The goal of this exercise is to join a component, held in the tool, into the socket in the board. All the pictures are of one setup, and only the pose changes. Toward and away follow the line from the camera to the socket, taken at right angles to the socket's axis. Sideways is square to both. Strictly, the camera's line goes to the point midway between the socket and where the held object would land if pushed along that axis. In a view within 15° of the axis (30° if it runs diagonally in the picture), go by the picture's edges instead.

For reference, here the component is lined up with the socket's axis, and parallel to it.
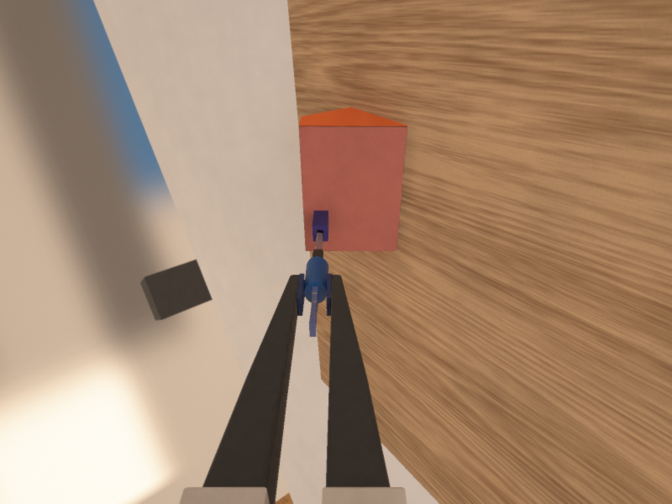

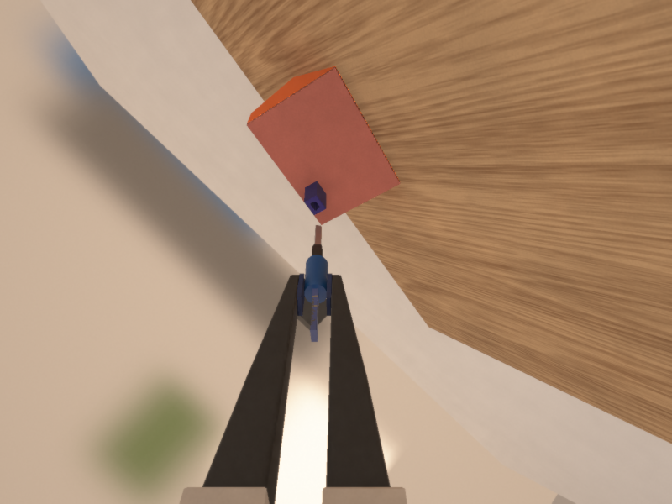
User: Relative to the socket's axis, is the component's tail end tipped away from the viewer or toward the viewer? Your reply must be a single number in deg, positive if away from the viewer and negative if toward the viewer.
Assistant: +3
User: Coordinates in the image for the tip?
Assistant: (318, 228)
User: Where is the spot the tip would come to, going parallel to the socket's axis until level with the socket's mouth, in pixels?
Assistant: (318, 210)
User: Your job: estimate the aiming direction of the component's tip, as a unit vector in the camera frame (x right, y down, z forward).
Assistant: [-0.01, -0.64, 0.77]

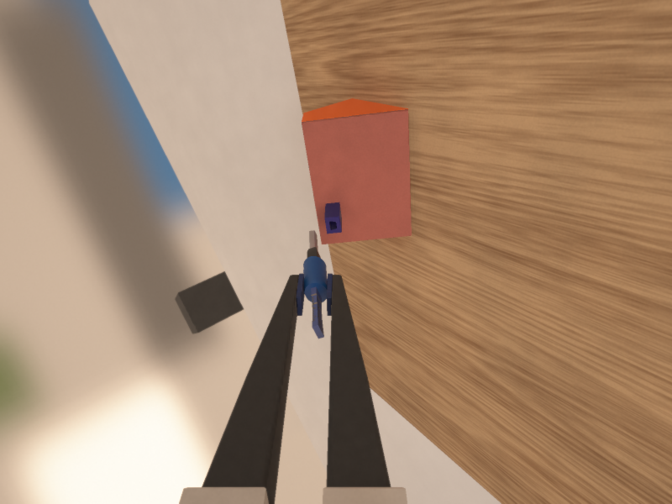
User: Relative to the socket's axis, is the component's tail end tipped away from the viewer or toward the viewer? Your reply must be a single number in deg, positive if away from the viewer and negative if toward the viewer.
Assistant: +2
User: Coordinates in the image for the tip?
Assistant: (313, 233)
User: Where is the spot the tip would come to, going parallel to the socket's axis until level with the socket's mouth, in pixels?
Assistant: (314, 226)
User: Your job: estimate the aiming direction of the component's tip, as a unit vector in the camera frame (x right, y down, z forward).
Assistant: [-0.08, -0.58, 0.81]

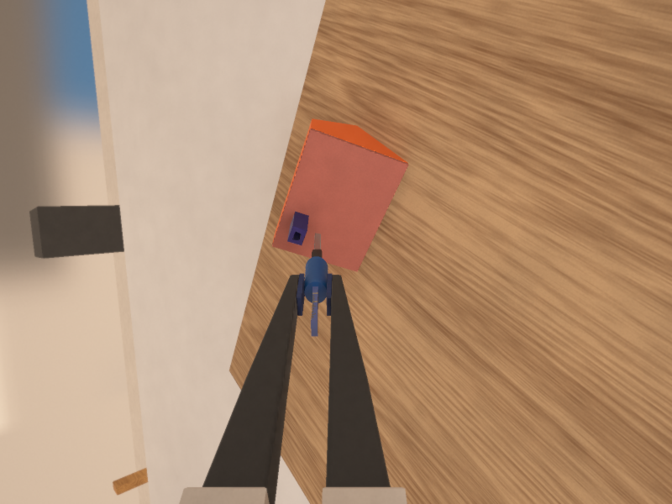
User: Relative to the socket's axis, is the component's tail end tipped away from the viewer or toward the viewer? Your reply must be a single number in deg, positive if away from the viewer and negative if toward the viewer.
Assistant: 0
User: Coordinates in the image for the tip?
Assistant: (318, 236)
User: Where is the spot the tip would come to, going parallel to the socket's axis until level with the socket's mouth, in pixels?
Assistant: (318, 234)
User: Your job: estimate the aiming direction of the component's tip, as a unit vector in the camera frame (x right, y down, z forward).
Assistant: [-0.02, -0.54, 0.84]

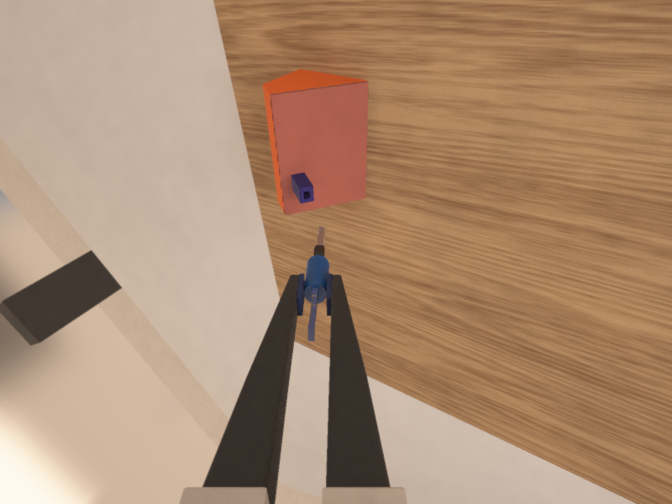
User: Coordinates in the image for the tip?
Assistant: (322, 229)
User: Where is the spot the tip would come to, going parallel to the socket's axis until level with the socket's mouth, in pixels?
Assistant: (306, 203)
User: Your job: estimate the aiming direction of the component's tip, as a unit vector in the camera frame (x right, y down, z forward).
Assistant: [0.03, -0.63, 0.78]

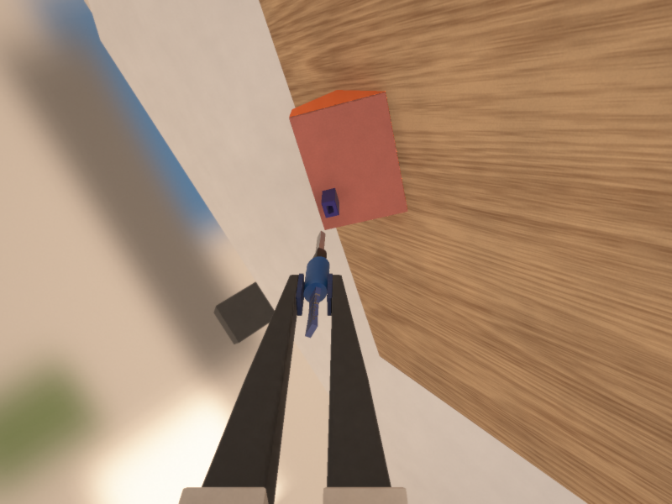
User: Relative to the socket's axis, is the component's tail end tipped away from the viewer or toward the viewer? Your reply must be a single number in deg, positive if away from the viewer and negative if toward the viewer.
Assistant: +1
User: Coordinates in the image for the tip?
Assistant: (321, 235)
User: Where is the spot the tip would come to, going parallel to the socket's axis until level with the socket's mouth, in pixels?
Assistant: (323, 211)
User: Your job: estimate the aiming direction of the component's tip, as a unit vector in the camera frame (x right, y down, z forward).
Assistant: [0.02, -0.56, 0.83]

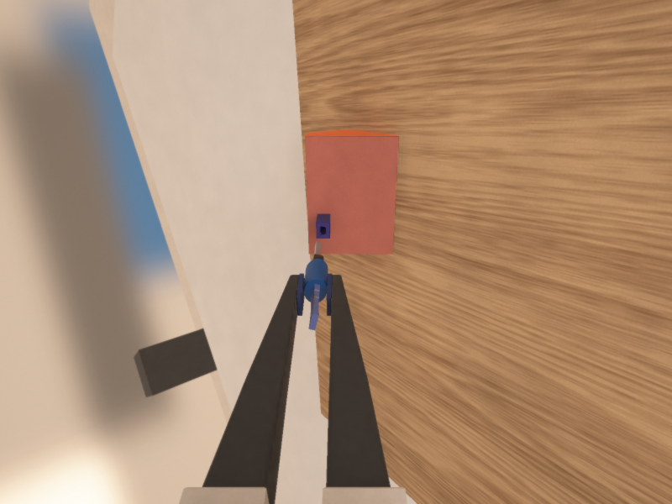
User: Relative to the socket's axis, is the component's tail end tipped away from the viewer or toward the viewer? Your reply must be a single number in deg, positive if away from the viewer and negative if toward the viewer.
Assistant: +3
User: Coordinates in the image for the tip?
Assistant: (318, 245)
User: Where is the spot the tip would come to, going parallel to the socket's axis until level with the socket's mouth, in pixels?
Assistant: (320, 230)
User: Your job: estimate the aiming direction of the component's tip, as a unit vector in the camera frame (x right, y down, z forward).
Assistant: [-0.02, -0.43, 0.90]

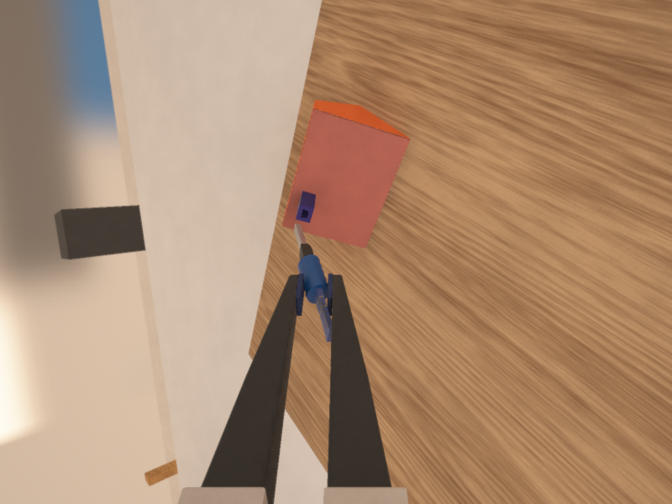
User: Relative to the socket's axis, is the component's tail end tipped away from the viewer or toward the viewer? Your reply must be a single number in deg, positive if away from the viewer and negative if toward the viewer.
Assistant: +5
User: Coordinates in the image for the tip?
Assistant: (297, 227)
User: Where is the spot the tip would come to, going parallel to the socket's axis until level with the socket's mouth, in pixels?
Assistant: (300, 210)
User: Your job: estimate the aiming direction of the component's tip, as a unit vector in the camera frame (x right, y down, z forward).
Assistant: [-0.26, -0.65, 0.71]
